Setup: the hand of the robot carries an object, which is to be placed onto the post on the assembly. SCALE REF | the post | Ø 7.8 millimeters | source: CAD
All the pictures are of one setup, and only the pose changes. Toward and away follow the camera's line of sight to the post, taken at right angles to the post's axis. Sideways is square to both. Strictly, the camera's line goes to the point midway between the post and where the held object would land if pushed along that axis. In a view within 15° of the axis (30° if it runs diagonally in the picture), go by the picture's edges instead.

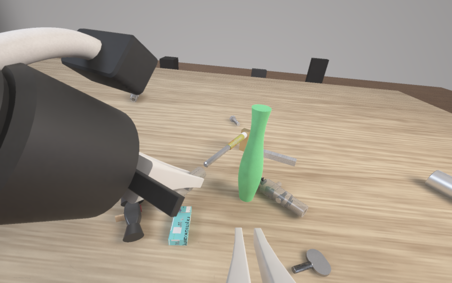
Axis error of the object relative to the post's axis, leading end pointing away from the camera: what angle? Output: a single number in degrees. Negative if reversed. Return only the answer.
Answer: 0.0

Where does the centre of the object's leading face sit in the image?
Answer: (201, 172)

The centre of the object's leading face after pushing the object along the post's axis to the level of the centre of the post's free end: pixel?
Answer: (205, 169)

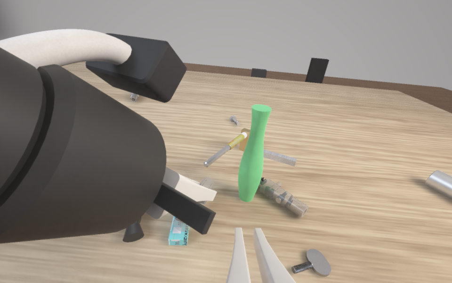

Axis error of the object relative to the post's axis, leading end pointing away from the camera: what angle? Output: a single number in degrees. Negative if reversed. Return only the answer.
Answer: 9.9

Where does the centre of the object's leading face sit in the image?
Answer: (208, 182)

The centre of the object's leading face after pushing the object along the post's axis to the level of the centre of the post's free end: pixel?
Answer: (214, 177)

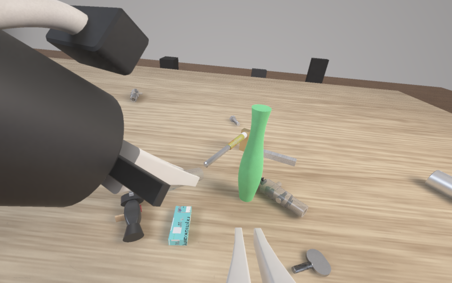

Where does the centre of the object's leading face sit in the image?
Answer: (199, 173)

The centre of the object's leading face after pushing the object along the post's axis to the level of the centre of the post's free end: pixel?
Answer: (208, 166)

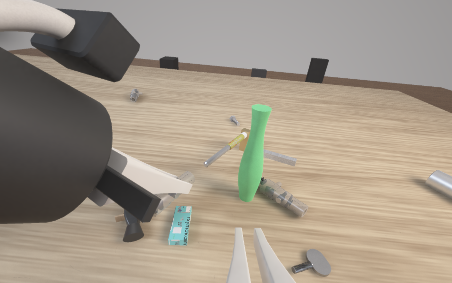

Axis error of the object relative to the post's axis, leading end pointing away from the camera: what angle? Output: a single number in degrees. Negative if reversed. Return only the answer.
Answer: 0.0

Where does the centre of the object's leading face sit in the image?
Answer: (190, 176)

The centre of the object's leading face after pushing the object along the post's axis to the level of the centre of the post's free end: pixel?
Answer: (205, 165)
